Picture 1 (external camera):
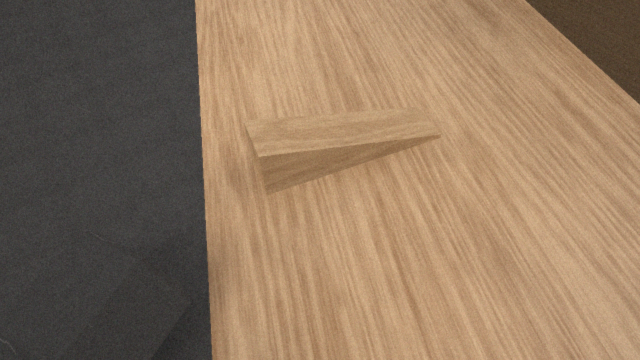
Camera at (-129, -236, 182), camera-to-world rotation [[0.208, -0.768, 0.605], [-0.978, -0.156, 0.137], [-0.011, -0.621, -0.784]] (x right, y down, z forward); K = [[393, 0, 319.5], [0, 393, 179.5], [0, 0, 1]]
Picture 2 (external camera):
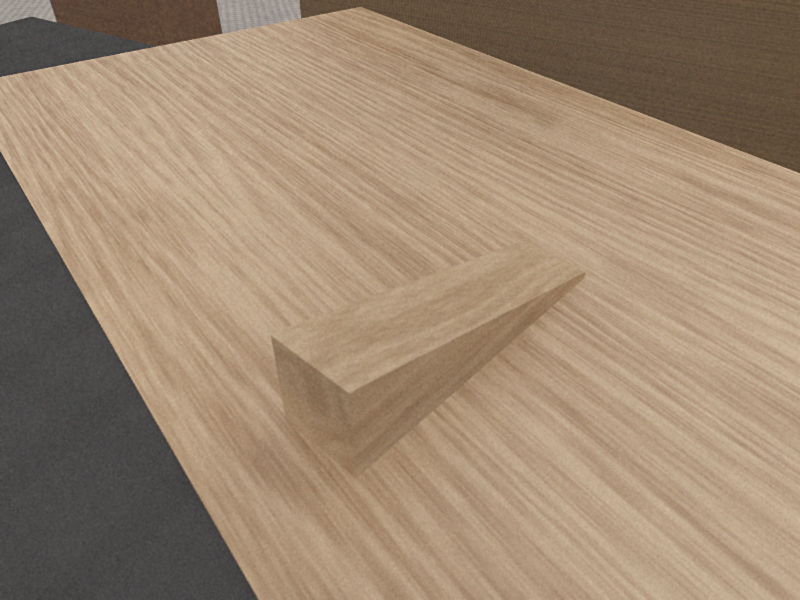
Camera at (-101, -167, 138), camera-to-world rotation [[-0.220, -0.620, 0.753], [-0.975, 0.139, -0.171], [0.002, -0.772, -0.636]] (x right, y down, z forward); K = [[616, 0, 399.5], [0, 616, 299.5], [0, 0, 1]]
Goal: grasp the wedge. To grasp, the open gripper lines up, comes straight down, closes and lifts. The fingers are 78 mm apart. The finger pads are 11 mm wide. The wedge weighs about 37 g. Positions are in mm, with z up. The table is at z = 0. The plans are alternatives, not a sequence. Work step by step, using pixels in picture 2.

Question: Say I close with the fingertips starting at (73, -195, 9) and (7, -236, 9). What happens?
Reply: Open fingertips: (368, 266) and (555, 382)
Their height above the table: 9 mm
Way in: clear.
The fingers overlap it by 11 mm from their tips.
Width at the pads: 28 mm
Once gripped, the pads press on it head-on.
Weight: about 37 g
Center of mass: (422, 340), 15 mm horizontally from the middle of where it's gripped
The pads can hold that.
Answer: It's held firmly, and lifts cleanly.

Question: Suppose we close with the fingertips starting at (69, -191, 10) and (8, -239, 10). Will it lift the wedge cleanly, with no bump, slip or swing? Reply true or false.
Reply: Open fingertips: (359, 271) and (562, 375)
Their height above the table: 10 mm
Way in: clear.
The fingers overlap it by 10 mm from their tips.
Width at the pads: 28 mm
Once gripped, the pads press on it head-on.
Weight: about 37 g
Center of mass: (422, 340), 14 mm horizontally from the middle of where it's gripped
The pads can hold that.
Answer: true

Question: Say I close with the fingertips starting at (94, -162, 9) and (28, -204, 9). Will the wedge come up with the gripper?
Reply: Open fingertips: (272, 244) and (426, 348)
Their height above the table: 9 mm
Way in: a finger hits the wedge at (434, 334).
Answer: No
